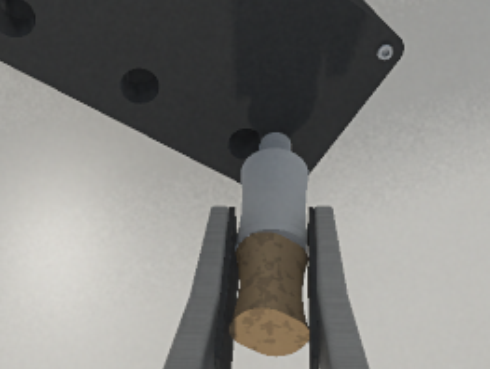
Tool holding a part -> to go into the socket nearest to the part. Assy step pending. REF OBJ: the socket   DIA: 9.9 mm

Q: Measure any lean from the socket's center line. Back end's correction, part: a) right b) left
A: a
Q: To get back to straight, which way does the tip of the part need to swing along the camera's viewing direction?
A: Away from the camera
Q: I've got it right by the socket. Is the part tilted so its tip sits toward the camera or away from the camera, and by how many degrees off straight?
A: Tip toward the camera, 5°
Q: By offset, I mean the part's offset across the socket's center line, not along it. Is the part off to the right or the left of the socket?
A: It's off to the right.
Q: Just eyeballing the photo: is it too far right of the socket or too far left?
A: It's too far right.
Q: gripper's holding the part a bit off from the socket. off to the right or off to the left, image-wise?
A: to the right
